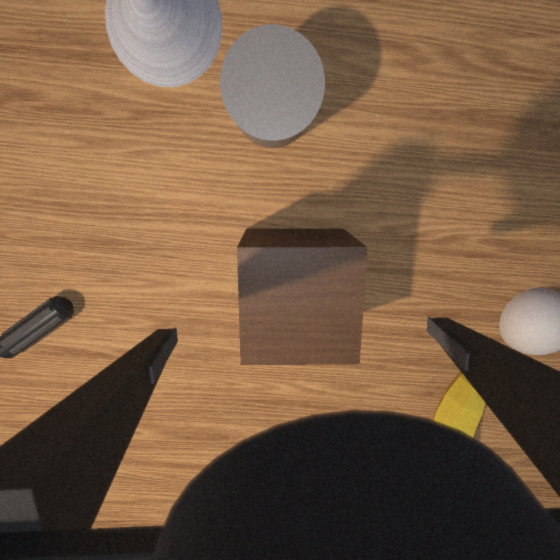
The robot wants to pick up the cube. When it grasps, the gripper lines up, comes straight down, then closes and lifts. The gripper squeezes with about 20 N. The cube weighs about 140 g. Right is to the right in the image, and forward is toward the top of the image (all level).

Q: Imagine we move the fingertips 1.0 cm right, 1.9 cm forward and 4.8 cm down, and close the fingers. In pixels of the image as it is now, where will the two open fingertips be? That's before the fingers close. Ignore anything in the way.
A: (215, 264) and (413, 256)

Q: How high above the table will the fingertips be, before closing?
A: 3.8 cm

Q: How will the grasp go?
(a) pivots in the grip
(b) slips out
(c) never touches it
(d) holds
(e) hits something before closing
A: d

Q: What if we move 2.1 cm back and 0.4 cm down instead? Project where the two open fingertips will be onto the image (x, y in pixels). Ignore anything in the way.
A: (182, 374) and (418, 364)

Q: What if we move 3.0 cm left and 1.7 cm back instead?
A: (111, 370) and (355, 360)
